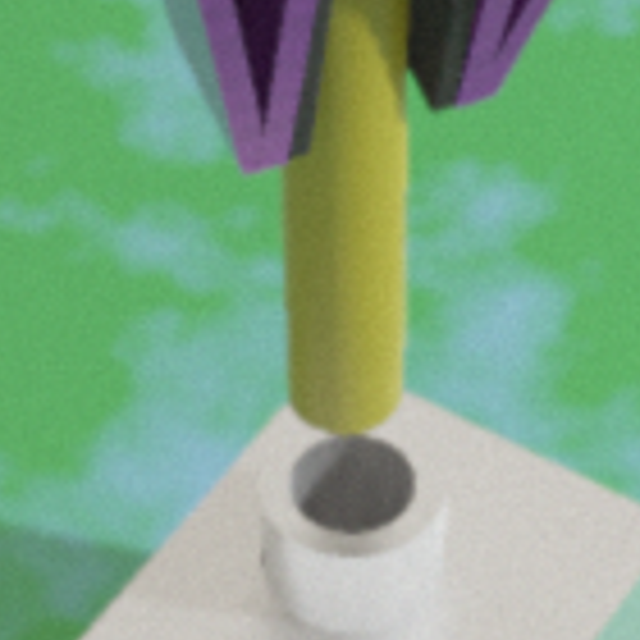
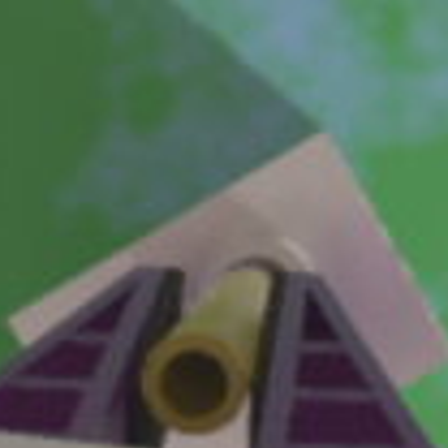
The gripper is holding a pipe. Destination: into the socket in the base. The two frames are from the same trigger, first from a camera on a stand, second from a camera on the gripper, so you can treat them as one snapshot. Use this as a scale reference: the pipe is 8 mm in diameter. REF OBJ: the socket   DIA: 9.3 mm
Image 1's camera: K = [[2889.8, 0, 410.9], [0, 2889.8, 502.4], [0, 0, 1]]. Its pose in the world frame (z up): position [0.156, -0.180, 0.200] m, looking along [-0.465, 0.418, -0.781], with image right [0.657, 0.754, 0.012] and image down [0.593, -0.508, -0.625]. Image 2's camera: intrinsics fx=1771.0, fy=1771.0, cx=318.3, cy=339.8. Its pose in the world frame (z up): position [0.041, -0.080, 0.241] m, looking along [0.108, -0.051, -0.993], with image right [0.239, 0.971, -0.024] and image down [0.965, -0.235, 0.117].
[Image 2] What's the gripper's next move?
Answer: It's lined up and straight, so push it straight in.
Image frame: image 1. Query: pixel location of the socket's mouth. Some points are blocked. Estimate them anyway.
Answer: (352, 483)
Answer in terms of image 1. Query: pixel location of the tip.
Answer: (344, 391)
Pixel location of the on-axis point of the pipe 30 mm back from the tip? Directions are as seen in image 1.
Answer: (341, 67)
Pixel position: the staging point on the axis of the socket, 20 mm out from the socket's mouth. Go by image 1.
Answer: (351, 292)
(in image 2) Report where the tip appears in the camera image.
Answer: (246, 304)
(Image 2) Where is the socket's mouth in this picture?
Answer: (256, 296)
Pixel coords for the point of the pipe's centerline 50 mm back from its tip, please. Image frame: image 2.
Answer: (207, 364)
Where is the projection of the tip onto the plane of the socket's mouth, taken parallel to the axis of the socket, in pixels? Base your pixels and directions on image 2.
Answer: (252, 295)
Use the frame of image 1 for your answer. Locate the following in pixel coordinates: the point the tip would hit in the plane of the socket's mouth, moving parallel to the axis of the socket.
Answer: (345, 485)
